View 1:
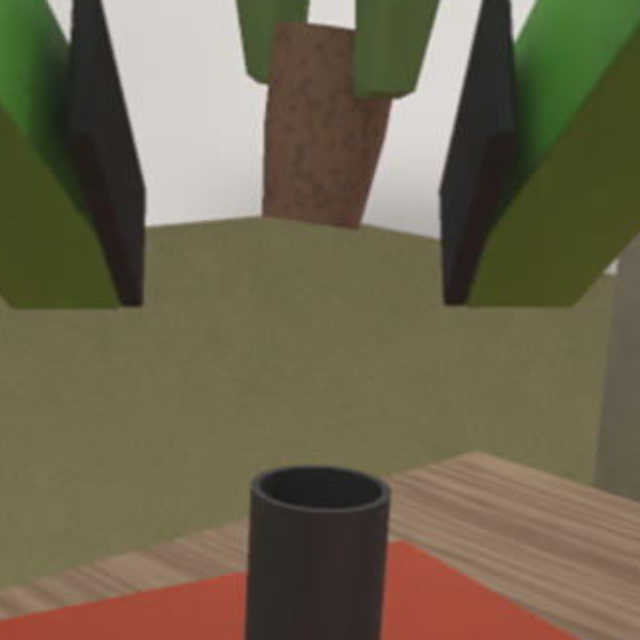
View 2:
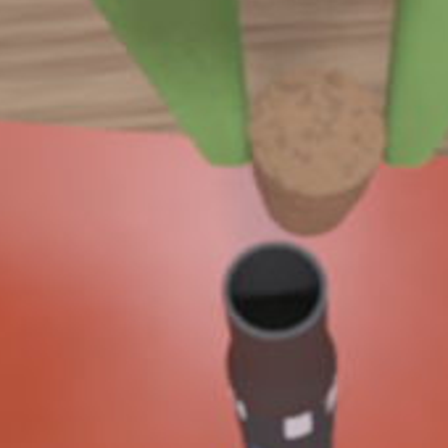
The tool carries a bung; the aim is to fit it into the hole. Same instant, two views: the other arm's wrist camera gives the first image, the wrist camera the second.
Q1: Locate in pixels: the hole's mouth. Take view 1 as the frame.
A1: (321, 487)
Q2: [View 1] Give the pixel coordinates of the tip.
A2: (310, 223)
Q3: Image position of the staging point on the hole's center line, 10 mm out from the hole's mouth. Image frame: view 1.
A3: (324, 431)
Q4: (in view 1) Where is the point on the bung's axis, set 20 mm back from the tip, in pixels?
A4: (328, 101)
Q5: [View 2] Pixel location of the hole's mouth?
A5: (274, 288)
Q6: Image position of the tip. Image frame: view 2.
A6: (307, 194)
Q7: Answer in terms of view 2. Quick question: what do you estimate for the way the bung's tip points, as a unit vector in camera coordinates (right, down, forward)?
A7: [-0.06, 0.31, 0.95]
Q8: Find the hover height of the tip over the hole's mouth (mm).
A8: 43.8
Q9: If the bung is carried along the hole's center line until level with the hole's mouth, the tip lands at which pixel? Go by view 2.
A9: (309, 291)
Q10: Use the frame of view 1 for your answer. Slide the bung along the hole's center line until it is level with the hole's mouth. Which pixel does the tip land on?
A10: (296, 474)
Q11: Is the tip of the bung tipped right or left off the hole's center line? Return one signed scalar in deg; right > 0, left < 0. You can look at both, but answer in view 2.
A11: -2.7
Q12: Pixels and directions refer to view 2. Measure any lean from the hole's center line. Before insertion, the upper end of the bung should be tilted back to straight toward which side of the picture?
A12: Left
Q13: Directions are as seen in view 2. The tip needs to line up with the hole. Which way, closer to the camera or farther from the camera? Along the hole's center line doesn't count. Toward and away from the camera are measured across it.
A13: farther
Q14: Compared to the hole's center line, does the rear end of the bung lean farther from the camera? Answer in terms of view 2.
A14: no
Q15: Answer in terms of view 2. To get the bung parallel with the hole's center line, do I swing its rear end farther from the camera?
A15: yes
